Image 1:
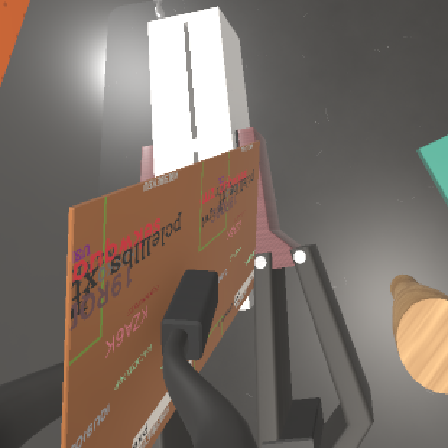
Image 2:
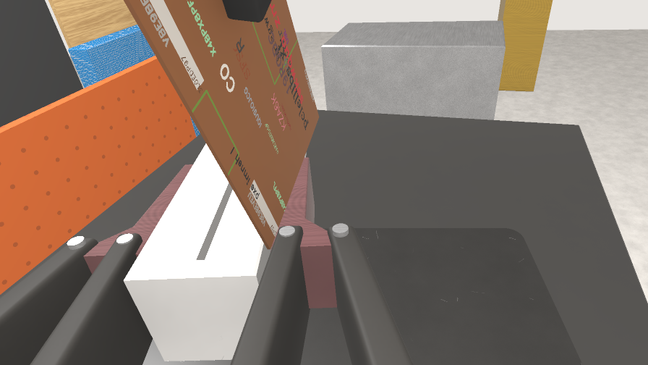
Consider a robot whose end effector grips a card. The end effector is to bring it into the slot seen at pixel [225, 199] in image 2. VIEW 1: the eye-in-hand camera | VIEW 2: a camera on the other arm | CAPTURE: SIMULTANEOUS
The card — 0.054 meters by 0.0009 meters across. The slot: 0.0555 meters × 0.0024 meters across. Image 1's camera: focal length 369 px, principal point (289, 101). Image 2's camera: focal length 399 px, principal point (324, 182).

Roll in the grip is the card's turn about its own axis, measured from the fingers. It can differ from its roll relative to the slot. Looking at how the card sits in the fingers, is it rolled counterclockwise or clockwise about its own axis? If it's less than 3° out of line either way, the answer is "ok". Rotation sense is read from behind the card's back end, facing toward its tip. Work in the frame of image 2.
ok

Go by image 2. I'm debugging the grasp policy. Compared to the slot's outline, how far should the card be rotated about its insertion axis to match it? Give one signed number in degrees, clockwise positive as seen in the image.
-14.0°

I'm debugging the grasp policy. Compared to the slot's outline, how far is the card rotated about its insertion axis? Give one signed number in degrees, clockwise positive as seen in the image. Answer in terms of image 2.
14.0°

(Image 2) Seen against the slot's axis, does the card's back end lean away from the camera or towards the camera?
Towards

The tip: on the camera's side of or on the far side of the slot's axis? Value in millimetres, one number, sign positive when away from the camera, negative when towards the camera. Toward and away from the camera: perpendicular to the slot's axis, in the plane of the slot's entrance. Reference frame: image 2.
-7.5

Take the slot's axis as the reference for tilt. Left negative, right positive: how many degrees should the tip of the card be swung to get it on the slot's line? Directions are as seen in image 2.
-10.5°

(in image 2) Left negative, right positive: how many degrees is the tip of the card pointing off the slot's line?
10.5°

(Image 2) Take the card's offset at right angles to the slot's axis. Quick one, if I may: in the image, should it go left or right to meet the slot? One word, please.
left

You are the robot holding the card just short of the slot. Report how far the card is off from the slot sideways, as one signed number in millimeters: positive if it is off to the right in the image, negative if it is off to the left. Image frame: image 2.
+23.4 mm
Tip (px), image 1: (255, 214)
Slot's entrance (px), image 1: (200, 220)
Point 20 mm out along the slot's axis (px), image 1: (178, 223)
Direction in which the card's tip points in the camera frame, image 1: [0.22, 0.00, 0.97]
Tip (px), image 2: (296, 174)
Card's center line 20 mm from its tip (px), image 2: (277, 124)
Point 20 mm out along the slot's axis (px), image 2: (210, 144)
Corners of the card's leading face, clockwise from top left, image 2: (315, 119), (318, 119), (272, 245), (269, 245)
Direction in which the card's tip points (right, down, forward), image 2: [0.21, 0.66, 0.72]
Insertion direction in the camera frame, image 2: [0.09, 0.84, 0.54]
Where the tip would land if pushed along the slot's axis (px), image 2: (300, 196)
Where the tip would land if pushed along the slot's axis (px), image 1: (260, 213)
